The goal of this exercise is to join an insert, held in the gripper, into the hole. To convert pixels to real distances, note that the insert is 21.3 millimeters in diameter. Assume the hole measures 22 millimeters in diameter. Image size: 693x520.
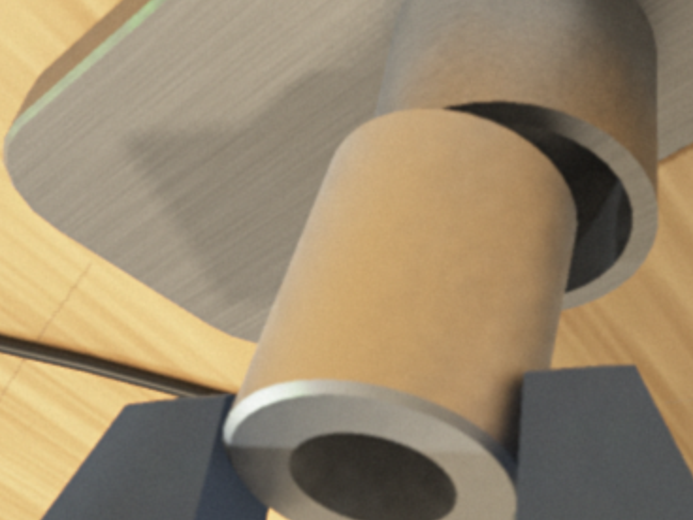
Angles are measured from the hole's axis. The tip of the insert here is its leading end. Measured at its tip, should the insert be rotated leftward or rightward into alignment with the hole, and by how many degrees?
Leftward, 5.5°
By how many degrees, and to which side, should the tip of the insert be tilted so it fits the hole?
5.5° to the left
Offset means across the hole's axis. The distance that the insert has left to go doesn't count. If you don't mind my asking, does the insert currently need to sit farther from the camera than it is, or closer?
farther
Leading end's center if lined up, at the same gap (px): (506, 240)
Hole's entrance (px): (508, 219)
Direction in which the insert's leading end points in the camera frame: [0.13, -0.77, 0.62]
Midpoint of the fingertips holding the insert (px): (393, 414)
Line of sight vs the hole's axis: 45.9 degrees
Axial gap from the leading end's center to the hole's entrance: 2.6 mm
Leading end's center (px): (451, 210)
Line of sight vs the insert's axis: 45.4 degrees
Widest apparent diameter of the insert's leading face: 255 px
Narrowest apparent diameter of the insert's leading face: 178 px
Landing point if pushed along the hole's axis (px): (455, 189)
